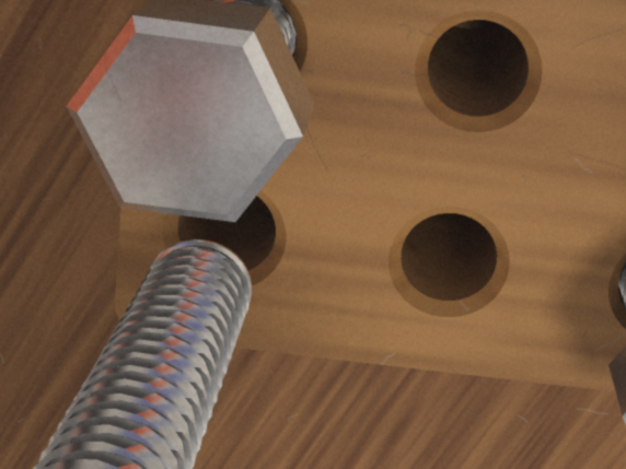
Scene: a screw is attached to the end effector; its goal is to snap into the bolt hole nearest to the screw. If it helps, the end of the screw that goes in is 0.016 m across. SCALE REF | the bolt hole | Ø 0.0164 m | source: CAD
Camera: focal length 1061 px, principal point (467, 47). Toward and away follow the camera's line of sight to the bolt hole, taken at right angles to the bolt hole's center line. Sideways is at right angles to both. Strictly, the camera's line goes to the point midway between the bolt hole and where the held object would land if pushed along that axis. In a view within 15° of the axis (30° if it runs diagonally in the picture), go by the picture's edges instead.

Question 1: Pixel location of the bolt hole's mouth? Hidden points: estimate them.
(224, 235)

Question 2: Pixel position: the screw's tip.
(201, 285)

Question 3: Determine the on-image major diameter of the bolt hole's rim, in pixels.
100

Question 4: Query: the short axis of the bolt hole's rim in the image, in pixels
89

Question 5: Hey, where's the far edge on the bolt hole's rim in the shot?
(205, 275)

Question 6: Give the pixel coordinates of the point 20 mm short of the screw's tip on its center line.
(167, 357)

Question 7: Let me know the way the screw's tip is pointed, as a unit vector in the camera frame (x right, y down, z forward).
[-0.02, -0.26, 0.97]

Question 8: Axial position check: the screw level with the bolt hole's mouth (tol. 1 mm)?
no

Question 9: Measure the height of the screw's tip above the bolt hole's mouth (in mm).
17

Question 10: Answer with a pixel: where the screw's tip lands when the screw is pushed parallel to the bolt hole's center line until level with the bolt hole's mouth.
(224, 234)

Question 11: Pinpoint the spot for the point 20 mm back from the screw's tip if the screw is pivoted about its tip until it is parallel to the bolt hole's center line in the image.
(167, 357)

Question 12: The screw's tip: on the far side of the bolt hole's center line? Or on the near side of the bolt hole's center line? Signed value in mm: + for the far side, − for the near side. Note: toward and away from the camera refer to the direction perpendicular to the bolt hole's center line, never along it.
0

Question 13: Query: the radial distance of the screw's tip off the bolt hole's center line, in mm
0
